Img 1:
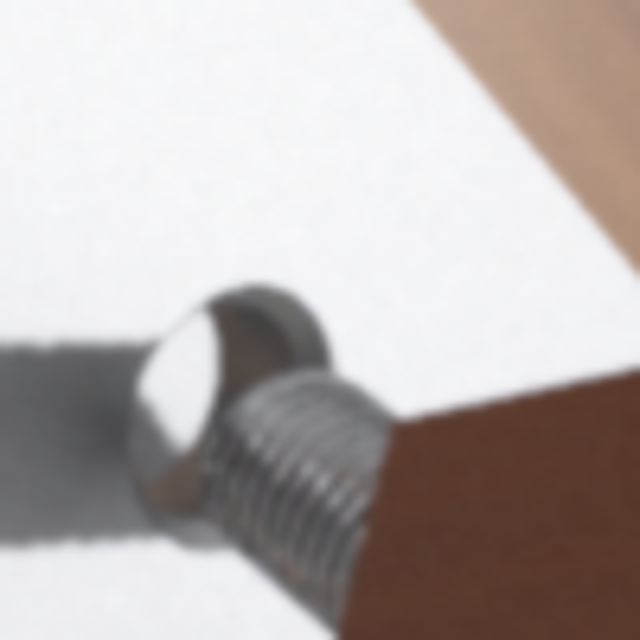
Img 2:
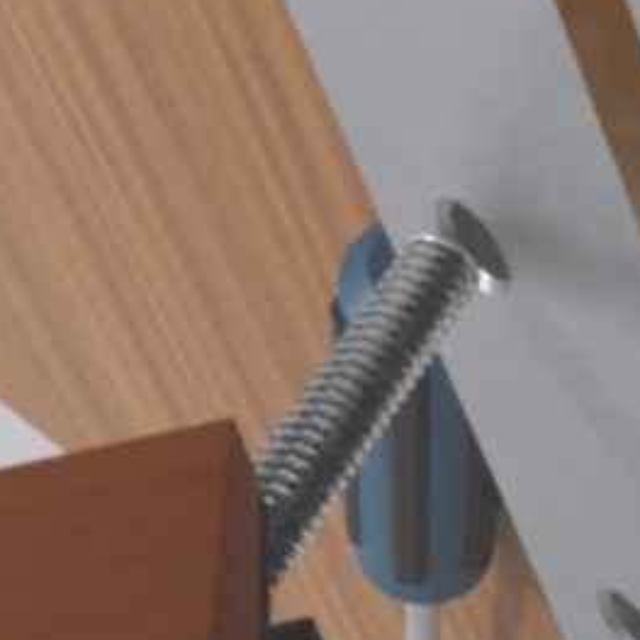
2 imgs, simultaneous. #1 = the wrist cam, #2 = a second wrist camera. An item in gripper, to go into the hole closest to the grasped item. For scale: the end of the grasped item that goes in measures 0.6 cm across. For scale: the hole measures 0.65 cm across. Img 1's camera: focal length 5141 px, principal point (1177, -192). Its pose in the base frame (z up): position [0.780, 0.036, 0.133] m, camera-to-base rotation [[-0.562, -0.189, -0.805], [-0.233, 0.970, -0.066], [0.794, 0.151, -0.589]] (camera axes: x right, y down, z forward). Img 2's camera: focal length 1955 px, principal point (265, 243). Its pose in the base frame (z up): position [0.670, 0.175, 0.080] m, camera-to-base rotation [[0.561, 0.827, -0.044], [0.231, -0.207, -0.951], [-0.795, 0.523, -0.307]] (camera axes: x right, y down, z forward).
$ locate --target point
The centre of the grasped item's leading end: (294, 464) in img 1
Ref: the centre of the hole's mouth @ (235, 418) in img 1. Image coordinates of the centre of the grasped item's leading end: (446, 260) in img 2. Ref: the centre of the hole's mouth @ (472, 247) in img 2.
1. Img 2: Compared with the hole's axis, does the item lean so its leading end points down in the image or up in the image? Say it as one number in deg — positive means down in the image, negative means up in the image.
-19
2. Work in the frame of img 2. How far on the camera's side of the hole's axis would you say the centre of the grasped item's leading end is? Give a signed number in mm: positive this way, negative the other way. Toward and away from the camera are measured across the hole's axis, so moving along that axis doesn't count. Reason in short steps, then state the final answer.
Img 2: leading end at (446, 260), hole at (472, 247)
Img 1: leading end at (294, 464), hole at (235, 418)
Let g be the gap along the axis, d the offset away from img 2's camera, and s the offset downward in img 2
s ≈ -0.3 mm
In img 2 it looks 1.9 mm out along the axis: 0.92 g + 0.39 d = 1.9
In img 1 it looks 0.7 mm across the axis (down is positive): -0.99 d + 0.14 s = 0.7
Solving: g = 2.4 mm, d = -0.7 mm
Answer: 0.7
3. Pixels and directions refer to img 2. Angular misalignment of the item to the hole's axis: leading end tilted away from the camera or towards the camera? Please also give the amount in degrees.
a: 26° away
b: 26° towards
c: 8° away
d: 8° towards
c
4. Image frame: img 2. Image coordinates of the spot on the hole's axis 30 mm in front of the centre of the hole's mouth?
(116, 491)
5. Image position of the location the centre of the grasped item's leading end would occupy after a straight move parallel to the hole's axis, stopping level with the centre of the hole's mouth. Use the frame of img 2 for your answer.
(473, 241)
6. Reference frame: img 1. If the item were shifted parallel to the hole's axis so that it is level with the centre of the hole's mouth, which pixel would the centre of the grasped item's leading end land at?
(235, 445)
